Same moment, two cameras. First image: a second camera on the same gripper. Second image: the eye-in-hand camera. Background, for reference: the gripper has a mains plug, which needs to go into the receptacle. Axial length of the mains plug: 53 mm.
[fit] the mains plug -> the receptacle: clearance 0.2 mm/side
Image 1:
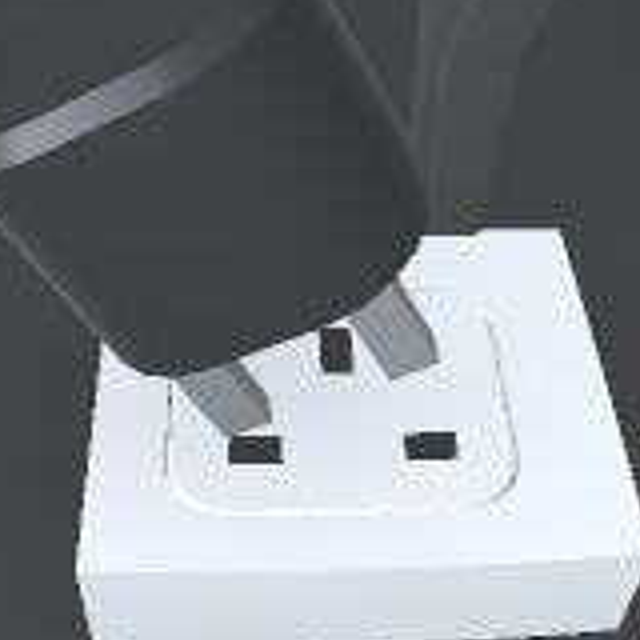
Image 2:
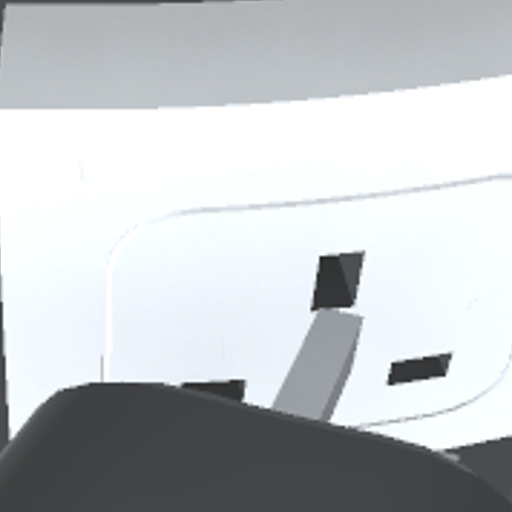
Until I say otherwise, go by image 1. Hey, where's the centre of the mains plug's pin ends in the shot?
[326, 335]
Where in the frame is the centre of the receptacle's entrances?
[339, 392]
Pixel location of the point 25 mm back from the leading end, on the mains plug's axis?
[230, 202]
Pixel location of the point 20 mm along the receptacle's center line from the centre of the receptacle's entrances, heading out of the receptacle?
[346, 279]
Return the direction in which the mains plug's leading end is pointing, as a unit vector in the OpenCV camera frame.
[0.50, 0.67, 0.55]
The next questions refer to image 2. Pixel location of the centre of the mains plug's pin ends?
[327, 382]
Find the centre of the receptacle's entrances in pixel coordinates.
[328, 329]
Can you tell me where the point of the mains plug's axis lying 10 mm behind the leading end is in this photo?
[292, 458]
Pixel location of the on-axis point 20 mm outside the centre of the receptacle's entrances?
[369, 476]
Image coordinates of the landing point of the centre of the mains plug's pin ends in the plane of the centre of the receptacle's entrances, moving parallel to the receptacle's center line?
[311, 320]
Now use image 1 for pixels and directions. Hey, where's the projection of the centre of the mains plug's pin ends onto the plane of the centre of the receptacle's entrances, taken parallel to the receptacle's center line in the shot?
[324, 382]
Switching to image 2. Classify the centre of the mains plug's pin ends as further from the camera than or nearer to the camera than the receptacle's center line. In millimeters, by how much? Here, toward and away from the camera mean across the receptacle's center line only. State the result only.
2.2 mm nearer
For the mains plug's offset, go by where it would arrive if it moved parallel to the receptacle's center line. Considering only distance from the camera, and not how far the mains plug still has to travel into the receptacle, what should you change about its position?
Move it farther from the camera
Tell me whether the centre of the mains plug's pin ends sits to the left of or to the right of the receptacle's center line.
left
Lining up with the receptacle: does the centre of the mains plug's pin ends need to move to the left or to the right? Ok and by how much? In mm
1.4 mm right
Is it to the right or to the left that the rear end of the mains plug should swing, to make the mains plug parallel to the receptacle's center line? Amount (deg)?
27° right
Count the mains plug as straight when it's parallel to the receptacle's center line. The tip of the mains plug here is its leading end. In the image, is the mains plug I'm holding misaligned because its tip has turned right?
Yes
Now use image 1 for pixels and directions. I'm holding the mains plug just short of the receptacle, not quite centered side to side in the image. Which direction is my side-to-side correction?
Rightward.
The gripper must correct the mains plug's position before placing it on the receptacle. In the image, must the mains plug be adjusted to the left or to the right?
To the right
